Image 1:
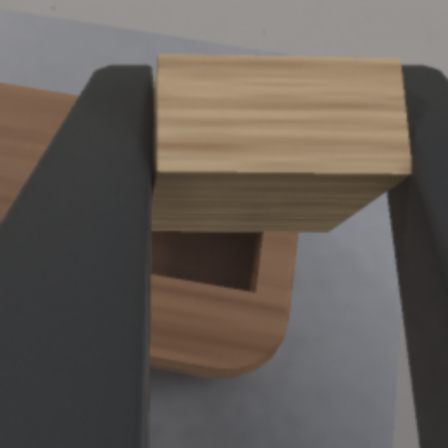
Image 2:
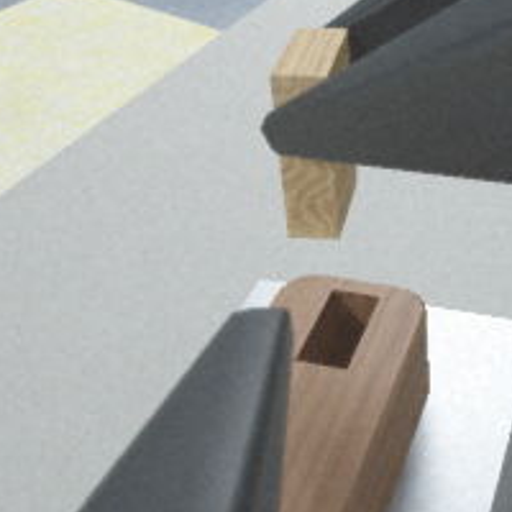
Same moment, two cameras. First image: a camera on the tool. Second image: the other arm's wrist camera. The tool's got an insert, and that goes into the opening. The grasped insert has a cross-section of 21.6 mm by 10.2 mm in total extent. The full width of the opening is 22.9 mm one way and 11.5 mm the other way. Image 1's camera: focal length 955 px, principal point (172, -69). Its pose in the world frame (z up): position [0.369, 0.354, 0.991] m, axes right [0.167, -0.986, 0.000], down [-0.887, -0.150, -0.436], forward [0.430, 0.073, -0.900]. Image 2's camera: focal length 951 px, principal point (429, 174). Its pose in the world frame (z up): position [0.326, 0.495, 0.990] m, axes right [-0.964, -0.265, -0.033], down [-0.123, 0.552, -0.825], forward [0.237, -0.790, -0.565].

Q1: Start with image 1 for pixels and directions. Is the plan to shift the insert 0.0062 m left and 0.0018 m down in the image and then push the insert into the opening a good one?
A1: Not yet. Swing the insert's tail end 3° left, pivoting on its tip. Twist it 10° clockwise, as seen from its tail end. Then make that move, and guide it straight in.

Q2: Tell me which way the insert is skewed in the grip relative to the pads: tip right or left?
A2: left

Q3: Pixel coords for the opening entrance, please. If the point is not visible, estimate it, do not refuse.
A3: (182, 237)

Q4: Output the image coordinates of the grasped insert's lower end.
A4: (236, 187)

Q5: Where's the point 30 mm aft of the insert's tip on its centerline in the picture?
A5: (273, 127)

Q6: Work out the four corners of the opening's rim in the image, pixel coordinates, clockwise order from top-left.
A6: (112, 183), (266, 210), (256, 293), (96, 264)

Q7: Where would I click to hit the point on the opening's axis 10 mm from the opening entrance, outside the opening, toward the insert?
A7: (183, 226)

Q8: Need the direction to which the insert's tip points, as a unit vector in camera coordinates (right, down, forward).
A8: [-0.05, 0.43, 0.90]

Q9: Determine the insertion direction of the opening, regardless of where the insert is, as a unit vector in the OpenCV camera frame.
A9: [0.00, 0.44, 0.90]

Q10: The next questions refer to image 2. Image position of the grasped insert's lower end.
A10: (324, 208)

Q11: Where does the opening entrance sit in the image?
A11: (339, 327)

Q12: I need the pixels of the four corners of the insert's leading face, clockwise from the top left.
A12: (311, 180), (357, 181), (339, 240), (288, 237)

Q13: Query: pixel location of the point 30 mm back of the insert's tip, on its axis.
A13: (312, 76)

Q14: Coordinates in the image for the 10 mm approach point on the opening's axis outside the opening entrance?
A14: (335, 292)

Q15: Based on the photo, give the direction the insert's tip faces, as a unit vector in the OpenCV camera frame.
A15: [0.02, 0.85, 0.52]

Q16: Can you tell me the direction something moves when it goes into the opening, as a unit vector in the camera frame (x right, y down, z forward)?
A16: [0.03, 0.82, 0.56]

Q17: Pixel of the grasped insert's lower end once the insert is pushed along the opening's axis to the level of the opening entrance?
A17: (336, 307)

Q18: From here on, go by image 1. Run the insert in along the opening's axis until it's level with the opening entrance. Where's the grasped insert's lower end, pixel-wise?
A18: (224, 224)

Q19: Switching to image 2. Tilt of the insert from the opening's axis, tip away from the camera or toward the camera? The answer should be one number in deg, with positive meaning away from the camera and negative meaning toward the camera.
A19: -3

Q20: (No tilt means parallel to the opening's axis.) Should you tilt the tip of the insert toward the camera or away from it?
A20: away
